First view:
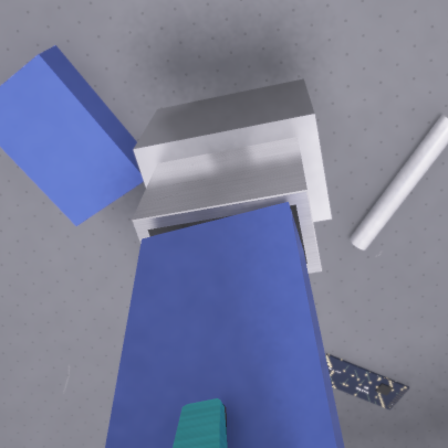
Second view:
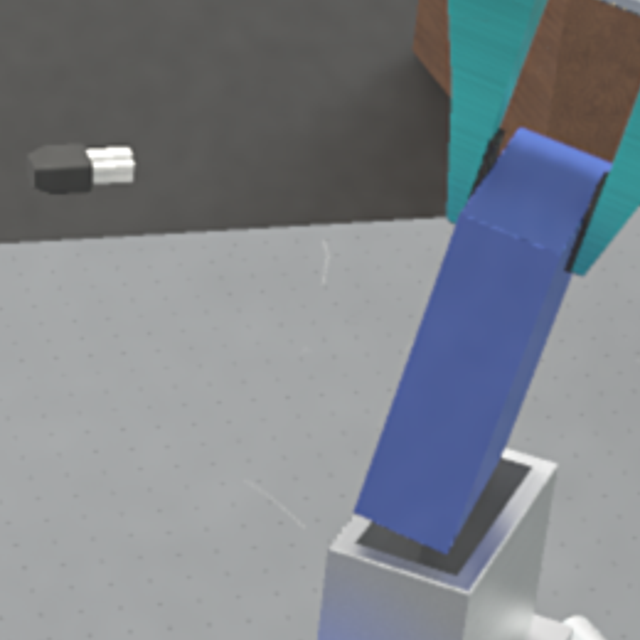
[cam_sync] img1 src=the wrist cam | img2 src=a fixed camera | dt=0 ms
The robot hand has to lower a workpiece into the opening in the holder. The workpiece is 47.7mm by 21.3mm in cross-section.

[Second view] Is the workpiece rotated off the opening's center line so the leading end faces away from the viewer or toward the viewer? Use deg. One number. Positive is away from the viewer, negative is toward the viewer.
1
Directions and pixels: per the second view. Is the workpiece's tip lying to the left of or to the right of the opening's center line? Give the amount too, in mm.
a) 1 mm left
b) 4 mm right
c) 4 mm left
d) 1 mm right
c
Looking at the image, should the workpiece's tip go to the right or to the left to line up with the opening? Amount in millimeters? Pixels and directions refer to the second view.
Right, 4 mm
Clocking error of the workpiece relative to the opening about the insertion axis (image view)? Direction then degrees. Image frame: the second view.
CCW 4 deg
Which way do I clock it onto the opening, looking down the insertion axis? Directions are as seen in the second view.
Clockwise
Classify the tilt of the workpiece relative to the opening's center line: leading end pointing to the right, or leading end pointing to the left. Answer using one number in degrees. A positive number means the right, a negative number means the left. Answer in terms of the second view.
-11
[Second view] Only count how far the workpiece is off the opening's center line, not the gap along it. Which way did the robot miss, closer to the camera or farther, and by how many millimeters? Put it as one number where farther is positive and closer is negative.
+1 mm
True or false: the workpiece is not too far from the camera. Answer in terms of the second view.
False
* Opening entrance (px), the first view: (228, 246)
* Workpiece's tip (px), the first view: (223, 244)
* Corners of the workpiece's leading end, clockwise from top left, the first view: (141, 238), (288, 201), (303, 250), (166, 282)
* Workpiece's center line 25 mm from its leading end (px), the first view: (224, 304)
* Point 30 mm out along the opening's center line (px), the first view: (221, 305)
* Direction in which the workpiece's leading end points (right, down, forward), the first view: [-0.02, -0.58, 0.81]
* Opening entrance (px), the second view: (446, 504)
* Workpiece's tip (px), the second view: (430, 481)
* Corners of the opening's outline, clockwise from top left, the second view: (436, 437), (533, 466), (457, 576), (354, 543)
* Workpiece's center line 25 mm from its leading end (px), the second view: (465, 387)
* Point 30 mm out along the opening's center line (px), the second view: (463, 385)
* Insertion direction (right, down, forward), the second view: [-0.05, 0.88, 0.47]
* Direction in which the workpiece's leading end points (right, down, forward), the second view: [-0.22, 0.84, 0.50]
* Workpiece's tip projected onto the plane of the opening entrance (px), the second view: (428, 499)
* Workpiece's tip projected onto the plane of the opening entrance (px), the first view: (224, 236)
